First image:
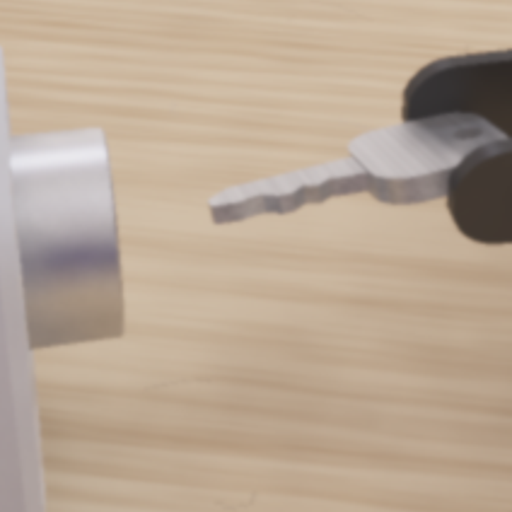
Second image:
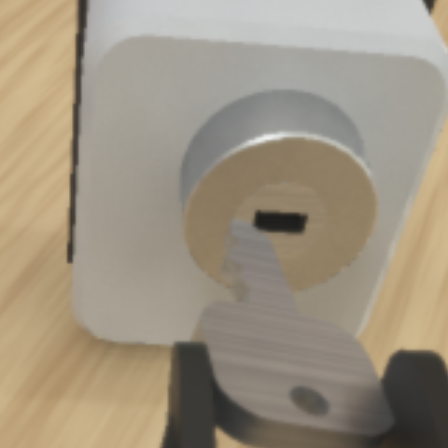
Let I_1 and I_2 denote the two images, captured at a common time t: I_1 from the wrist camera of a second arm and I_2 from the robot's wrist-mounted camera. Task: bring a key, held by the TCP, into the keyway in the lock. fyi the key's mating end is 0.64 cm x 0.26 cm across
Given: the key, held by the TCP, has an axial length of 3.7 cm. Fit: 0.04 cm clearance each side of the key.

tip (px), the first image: [211, 212]
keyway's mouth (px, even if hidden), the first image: [113, 231]
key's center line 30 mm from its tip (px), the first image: [442, 153]
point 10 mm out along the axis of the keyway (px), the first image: [193, 222]
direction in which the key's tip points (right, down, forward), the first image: [-0.93, 0.22, -0.29]
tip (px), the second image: [236, 229]
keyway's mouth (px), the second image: [279, 222]
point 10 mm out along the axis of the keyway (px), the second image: [288, 268]
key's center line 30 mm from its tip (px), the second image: [292, 389]
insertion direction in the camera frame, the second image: [0.02, -0.74, 0.67]
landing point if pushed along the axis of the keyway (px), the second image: [230, 177]
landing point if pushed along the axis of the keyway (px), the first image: [116, 223]
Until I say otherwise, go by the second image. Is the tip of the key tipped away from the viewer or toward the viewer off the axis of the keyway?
away
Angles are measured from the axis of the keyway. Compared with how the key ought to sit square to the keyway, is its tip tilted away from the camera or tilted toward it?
Away from the camera
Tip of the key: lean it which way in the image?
Right
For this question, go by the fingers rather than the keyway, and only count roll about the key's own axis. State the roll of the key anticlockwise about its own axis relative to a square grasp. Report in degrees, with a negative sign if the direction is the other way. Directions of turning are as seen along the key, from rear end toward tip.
-13.8
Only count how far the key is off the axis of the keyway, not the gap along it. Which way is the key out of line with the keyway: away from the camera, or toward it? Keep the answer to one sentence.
It is out of line toward the camera.
